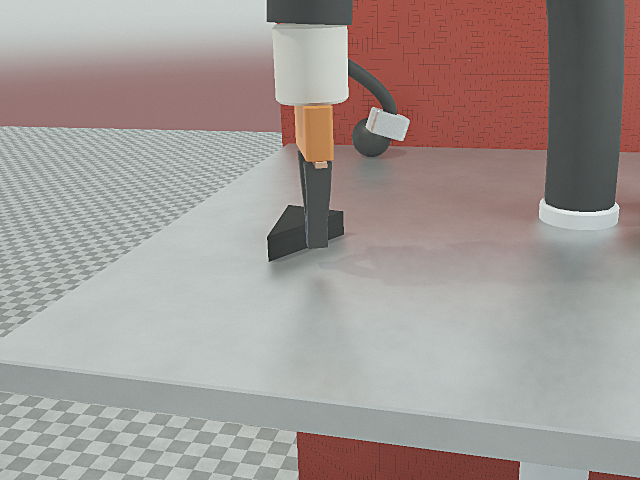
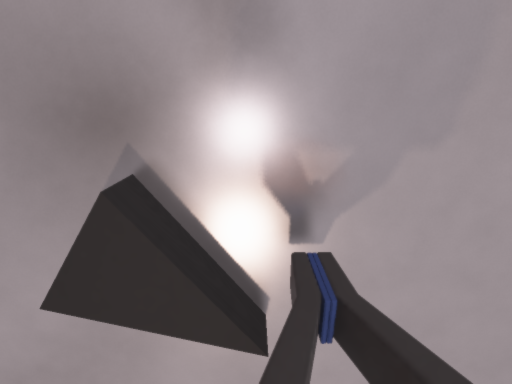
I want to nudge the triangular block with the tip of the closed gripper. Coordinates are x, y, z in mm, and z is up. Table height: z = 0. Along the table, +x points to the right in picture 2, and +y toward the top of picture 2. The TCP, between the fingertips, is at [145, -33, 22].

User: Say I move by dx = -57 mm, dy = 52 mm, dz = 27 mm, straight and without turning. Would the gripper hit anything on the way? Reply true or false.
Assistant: false

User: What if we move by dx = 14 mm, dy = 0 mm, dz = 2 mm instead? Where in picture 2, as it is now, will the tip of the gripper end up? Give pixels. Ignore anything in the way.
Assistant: [341, 272]
